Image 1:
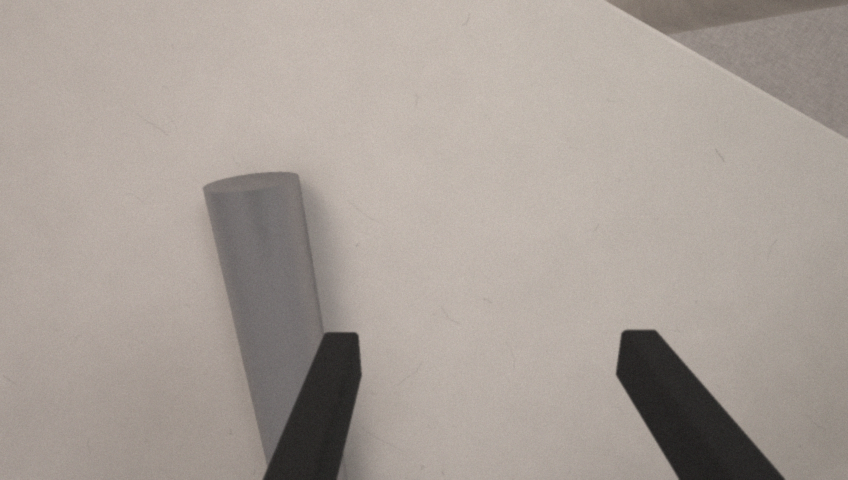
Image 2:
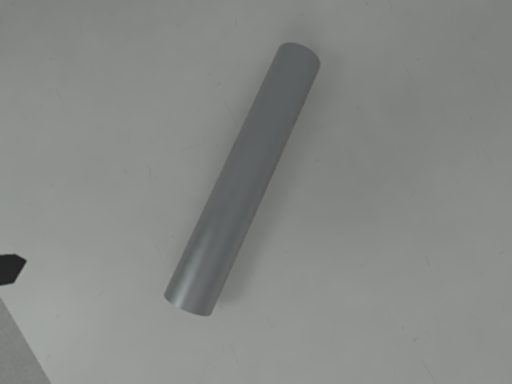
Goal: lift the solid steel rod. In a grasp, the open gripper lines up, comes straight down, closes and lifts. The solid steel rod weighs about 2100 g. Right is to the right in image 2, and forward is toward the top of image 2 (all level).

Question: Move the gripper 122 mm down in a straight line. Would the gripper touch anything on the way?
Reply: No
